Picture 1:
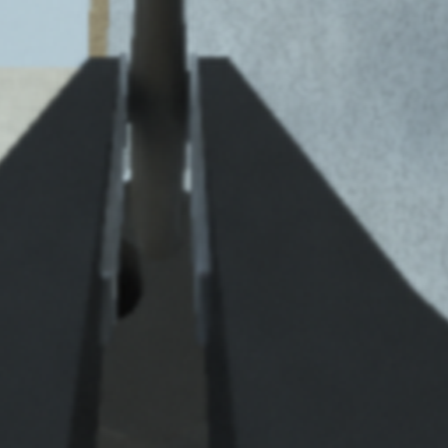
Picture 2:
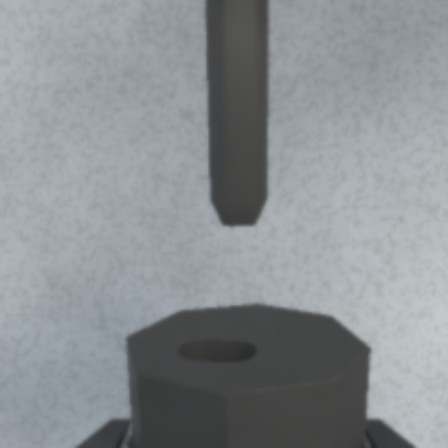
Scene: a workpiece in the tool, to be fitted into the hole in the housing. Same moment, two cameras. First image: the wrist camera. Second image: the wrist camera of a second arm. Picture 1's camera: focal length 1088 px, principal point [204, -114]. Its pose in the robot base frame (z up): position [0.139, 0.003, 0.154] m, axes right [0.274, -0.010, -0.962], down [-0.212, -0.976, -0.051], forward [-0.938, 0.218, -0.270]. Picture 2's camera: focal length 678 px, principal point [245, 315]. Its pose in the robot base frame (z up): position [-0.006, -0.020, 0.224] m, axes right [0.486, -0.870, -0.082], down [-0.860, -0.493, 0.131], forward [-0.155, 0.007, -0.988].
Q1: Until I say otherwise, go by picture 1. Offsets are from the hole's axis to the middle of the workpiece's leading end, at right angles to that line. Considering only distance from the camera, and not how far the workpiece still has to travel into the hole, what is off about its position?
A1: It is too close to the camera
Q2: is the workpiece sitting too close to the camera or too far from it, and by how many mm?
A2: too close to the camera, 2.4 mm
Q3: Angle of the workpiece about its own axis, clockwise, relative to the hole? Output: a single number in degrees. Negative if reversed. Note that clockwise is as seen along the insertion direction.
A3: -16
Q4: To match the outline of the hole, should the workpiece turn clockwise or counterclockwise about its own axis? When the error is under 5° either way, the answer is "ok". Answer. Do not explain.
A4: Clockwise
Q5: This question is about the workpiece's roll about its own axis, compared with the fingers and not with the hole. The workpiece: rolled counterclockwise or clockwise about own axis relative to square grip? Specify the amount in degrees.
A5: Counterclockwise, 21°
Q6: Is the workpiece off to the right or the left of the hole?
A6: It's off to the right.
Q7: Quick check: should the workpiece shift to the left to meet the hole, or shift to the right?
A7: It should shift to the left.
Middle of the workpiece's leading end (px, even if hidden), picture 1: [156, 241]
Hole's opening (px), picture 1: [111, 277]
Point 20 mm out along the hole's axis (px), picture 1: [107, 221]
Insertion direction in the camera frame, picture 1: [-0.04, 0.65, 0.76]
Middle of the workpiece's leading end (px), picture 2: [239, 224]
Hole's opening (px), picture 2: [217, 350]
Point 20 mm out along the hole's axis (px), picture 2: [215, 222]
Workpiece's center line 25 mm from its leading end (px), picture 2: [237, 51]
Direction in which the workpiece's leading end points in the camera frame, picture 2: [0.01, 0.95, 0.33]
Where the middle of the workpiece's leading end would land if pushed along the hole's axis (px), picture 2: [240, 336]
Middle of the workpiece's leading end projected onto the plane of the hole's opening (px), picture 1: [155, 291]
